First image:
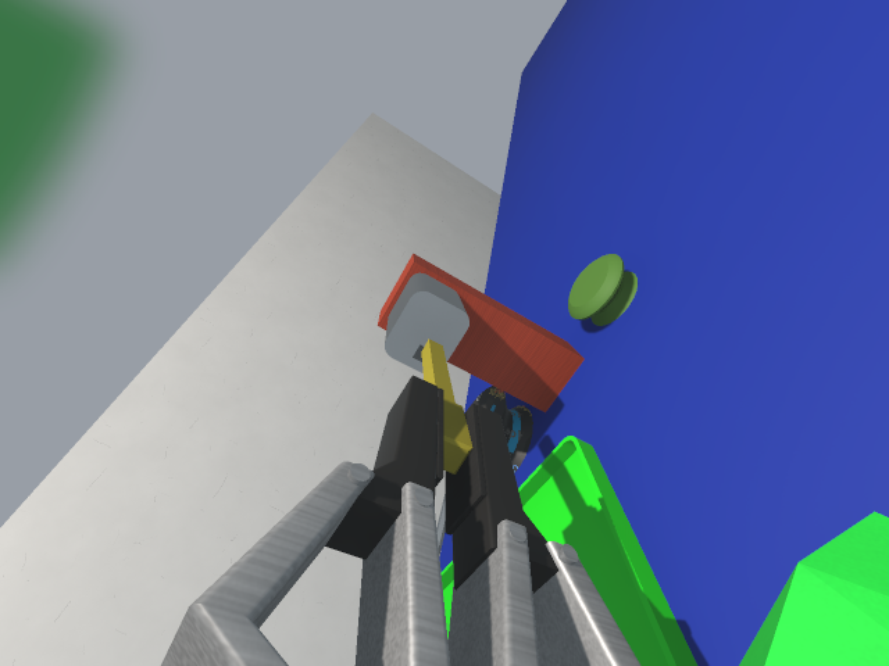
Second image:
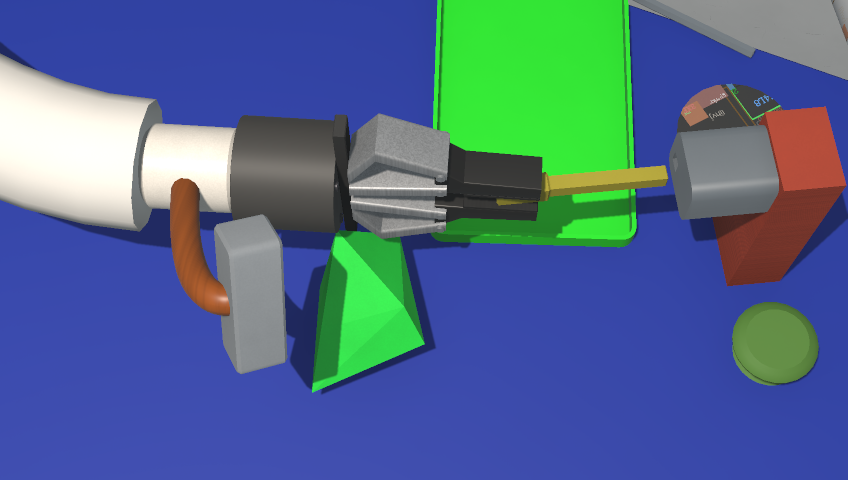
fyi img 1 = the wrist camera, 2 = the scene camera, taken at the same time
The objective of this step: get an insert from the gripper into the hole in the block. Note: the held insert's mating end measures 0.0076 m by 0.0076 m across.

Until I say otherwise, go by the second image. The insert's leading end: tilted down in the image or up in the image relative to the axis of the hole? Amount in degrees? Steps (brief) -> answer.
Leading end at (666, 175)
50 mm back along its center line: (566, 184)
If it were straight, that would be at (566, 184)
The difference has a component of 0.0 px up in the image
At about 2.02 px/mm, that's 0.0 / 2.02 = 0.0 mm
Its tail end leans asin(0.0 / 50) = 0° that way
Answer: 0°
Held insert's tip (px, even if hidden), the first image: (432, 348)
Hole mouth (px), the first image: (423, 354)
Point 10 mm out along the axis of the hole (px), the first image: (423, 362)
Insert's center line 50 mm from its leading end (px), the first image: (439, 398)
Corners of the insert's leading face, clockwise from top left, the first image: (429, 339), (441, 345), (434, 357), (422, 351)
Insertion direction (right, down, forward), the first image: [-0.08, -0.34, 0.94]
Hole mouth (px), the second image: (675, 161)
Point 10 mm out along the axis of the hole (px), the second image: (655, 163)
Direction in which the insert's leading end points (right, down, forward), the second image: [1.00, -0.09, 0.04]
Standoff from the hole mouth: 5.8 mm
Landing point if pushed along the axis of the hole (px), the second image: (677, 174)
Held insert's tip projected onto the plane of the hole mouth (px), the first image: (431, 344)
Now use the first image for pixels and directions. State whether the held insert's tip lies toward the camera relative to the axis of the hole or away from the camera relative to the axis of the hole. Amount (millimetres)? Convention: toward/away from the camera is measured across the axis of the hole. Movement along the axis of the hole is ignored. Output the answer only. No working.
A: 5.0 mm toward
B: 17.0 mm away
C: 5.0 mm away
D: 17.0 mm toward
A
